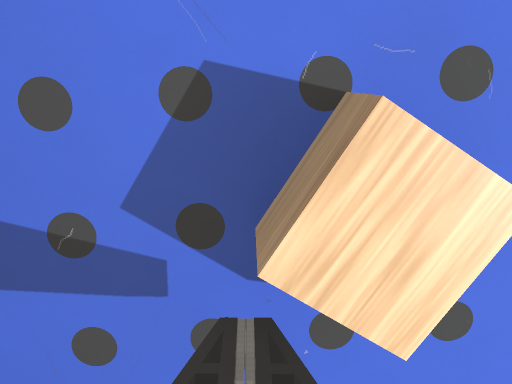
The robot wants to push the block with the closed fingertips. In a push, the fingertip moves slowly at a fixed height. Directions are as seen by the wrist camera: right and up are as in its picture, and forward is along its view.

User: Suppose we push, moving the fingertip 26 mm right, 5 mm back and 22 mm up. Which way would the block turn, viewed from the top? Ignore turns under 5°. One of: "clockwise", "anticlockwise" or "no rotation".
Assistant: no rotation
